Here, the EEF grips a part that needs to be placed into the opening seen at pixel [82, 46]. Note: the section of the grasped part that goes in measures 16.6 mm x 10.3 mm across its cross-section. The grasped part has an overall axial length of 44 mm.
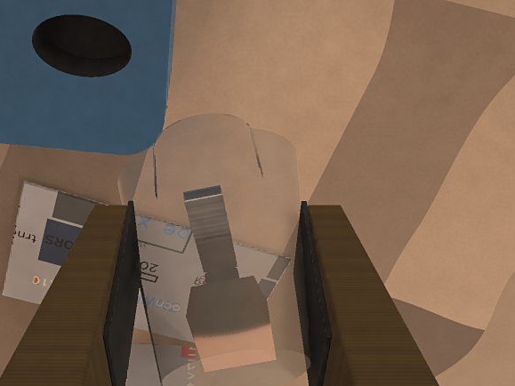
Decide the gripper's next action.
Tilt the part's rear end 8 deg to the left and 5 deg nearer to the camera, pivoting on its tip. Twist it 16 deg clockwise, as seen from its rear end. Move the part 0.023 m to the left and 0.003 m nearer to the camera. Then push it straight in.
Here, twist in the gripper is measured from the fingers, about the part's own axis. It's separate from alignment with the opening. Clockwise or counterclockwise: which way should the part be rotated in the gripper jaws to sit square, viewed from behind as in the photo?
Clockwise
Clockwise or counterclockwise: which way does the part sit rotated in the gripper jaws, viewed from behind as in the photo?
Counterclockwise
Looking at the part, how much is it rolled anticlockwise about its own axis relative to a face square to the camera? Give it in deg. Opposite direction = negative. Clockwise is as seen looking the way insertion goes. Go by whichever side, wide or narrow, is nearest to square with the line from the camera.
+4
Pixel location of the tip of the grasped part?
[202, 139]
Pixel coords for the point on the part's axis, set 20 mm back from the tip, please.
[214, 225]
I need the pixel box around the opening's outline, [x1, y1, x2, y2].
[32, 14, 131, 77]
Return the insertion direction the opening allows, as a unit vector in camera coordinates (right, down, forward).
[0.01, -0.66, 0.75]
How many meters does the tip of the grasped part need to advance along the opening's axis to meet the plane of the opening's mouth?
0.016 m
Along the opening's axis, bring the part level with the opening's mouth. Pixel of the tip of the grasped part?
[204, 96]
